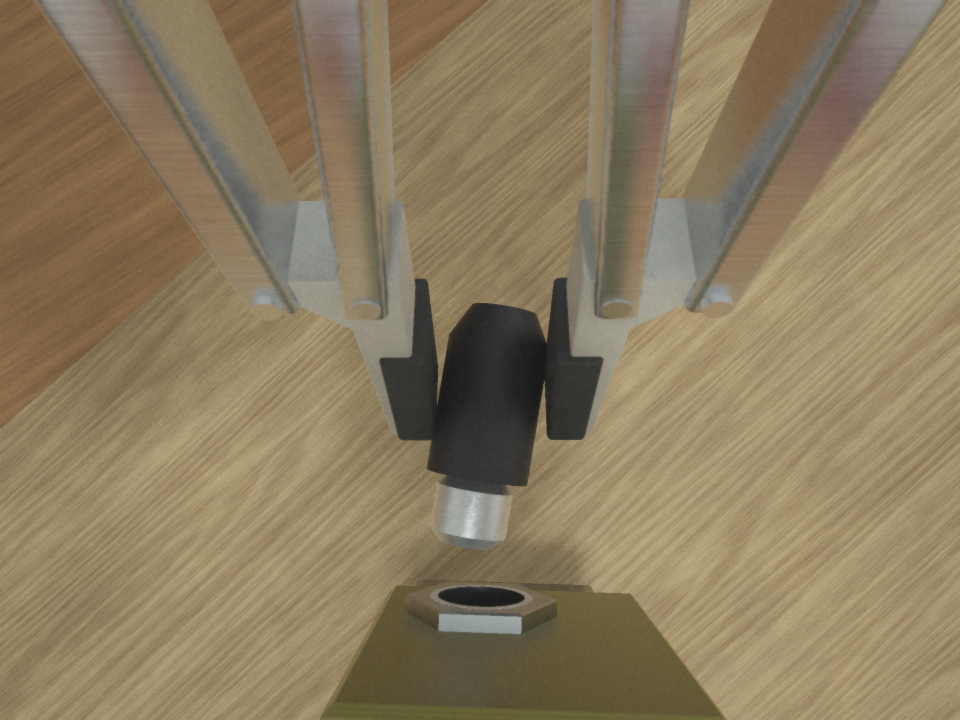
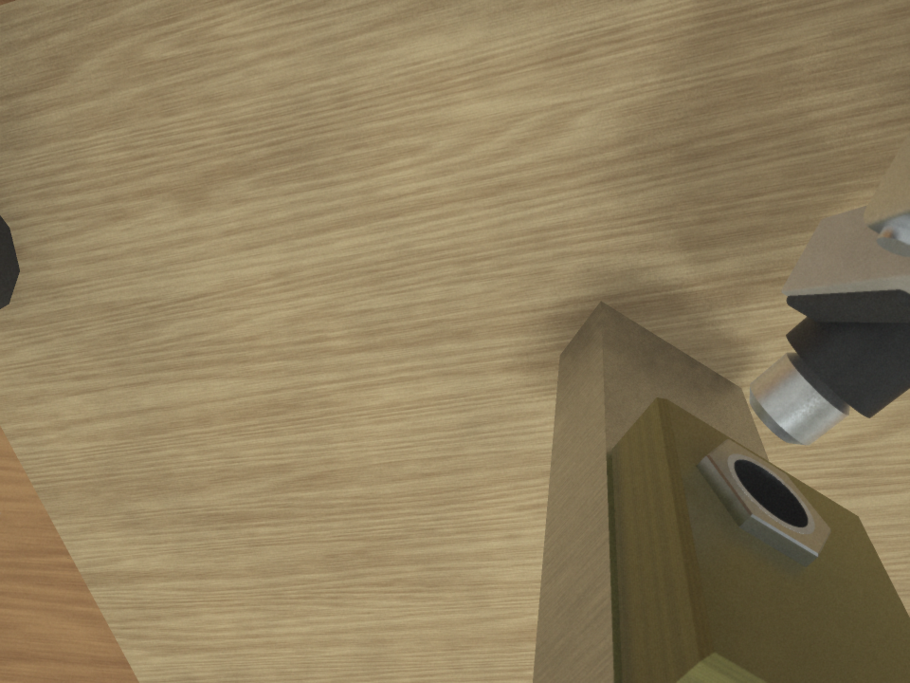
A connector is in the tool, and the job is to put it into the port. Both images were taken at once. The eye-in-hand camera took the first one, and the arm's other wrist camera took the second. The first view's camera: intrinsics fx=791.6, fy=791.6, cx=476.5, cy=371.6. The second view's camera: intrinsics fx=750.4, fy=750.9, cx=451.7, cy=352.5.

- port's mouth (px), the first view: (481, 596)
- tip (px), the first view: (465, 543)
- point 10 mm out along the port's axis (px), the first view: (482, 543)
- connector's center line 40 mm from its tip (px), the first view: (497, 354)
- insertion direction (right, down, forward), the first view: [-0.03, 1.00, -0.05]
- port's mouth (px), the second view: (770, 492)
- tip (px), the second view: (770, 421)
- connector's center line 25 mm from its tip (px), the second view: (876, 335)
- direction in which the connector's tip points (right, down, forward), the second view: [-0.61, 0.67, 0.43]
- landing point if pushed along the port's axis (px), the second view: (743, 448)
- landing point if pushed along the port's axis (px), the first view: (464, 581)
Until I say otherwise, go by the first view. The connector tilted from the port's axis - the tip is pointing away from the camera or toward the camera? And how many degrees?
toward, 0.3°
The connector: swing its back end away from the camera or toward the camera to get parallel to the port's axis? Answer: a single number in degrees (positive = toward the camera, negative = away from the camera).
0.3
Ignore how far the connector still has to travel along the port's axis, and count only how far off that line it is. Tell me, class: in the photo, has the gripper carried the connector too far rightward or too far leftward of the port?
It has carried it too far leftward.
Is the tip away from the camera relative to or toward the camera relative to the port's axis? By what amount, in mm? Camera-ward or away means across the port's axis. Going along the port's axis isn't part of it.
away, 12 mm
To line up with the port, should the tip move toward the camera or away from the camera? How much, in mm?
toward, 12 mm
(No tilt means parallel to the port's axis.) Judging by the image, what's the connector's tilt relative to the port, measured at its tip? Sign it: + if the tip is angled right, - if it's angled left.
-7.7°
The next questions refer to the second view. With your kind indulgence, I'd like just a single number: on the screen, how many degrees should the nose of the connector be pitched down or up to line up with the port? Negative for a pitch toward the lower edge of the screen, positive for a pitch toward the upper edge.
-6.4°
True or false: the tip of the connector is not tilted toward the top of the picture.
False
